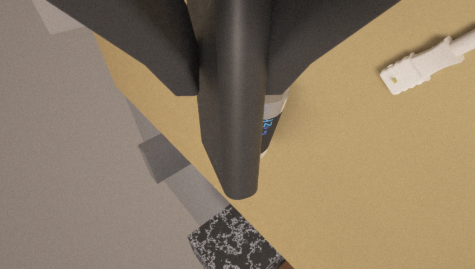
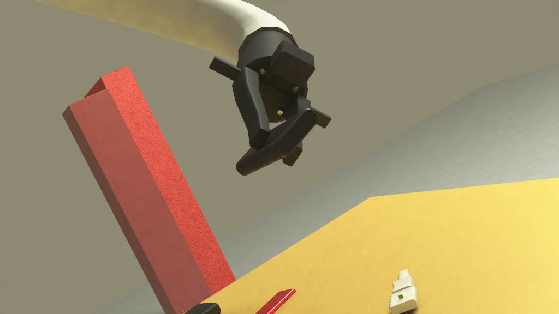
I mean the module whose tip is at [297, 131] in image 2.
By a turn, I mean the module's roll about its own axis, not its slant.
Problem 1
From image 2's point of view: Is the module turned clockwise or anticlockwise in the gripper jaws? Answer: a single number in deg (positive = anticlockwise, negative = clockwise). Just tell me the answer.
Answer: -19.6

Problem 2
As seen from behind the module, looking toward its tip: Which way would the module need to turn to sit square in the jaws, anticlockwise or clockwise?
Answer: clockwise

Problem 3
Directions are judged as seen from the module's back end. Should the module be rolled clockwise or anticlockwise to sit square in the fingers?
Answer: clockwise

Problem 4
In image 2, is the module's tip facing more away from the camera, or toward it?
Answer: toward

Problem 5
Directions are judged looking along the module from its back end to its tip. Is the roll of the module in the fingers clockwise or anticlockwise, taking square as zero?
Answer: anticlockwise
